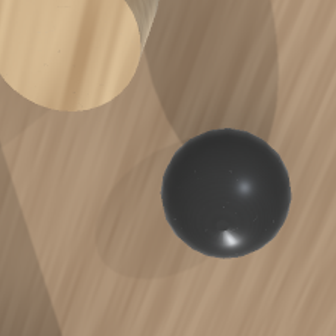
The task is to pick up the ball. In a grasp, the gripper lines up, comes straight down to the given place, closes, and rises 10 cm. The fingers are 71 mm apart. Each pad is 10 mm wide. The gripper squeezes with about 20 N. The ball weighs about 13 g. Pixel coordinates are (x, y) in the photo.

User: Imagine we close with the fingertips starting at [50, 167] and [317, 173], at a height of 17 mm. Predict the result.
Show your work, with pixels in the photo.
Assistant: Way in: clear.
The fingers overlap it by 17 mm from their tips.
Width at the pads: 32 mm
Once gripped, the pads press on it about 20° from head-on.
Weight: about 13 g
Center of mass: [226, 193], 7 mm horizontally from the middle of where it's gripped
The pads can hold that.
Answer: It's held firmly, and lifts cleanly.
